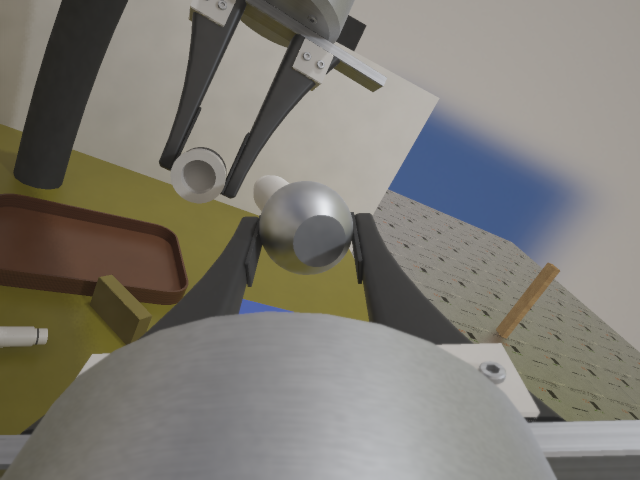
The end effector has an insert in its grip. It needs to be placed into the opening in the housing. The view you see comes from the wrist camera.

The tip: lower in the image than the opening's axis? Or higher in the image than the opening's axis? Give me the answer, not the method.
Lower
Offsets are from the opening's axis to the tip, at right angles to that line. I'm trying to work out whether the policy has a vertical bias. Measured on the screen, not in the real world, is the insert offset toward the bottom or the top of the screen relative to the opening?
Bottom
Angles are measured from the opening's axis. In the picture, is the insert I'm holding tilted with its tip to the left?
Yes
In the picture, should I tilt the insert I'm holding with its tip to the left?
No
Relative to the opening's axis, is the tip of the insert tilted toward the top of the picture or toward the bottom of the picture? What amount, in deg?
Up, 2°
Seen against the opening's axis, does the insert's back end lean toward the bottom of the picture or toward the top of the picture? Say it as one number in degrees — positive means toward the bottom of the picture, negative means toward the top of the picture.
2
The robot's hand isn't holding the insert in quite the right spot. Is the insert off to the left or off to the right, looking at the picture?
It's off to the right.
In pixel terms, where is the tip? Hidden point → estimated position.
(267, 190)
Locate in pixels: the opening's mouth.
(198, 177)
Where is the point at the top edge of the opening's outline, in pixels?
(197, 159)
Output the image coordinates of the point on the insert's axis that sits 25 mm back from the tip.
(279, 201)
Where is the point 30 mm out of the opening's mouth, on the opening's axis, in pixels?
(192, 186)
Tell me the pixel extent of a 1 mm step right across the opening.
2.2
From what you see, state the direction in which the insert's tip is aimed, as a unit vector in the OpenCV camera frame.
[-0.29, -0.29, 0.91]
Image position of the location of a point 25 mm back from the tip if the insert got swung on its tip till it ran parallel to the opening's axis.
(272, 199)
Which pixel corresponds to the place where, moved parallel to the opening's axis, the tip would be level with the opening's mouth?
(266, 186)
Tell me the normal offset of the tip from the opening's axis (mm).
31.3 mm
